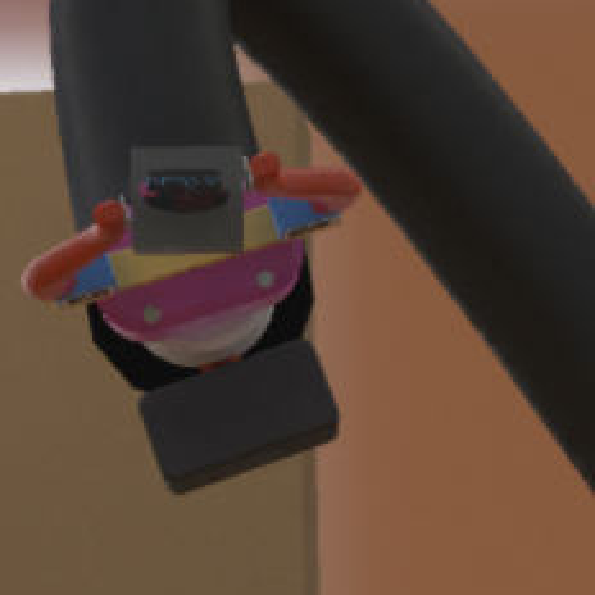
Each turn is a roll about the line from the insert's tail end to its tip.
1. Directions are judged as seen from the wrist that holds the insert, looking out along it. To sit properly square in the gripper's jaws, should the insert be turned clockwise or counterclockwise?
Clockwise

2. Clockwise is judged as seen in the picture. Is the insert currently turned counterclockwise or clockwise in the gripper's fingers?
Clockwise

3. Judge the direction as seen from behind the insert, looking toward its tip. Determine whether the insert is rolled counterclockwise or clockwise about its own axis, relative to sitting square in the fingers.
Counterclockwise
